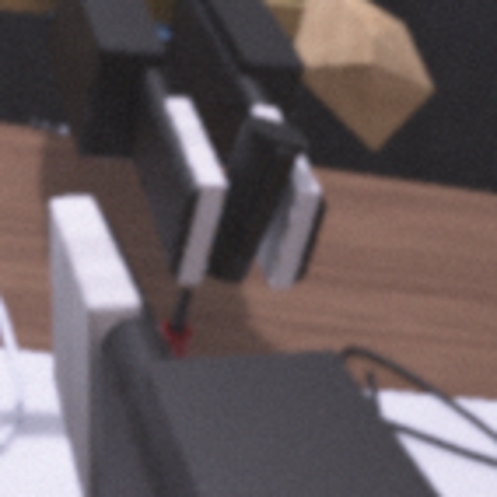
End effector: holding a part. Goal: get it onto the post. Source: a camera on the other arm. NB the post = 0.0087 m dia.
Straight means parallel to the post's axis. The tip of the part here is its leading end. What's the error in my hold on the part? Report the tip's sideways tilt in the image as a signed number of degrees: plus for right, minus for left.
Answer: -7°

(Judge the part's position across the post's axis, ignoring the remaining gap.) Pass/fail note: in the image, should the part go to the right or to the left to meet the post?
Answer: To the left

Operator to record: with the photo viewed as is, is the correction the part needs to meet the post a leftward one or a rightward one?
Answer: Leftward

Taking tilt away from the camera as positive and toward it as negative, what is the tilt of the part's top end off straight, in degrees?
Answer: +9°
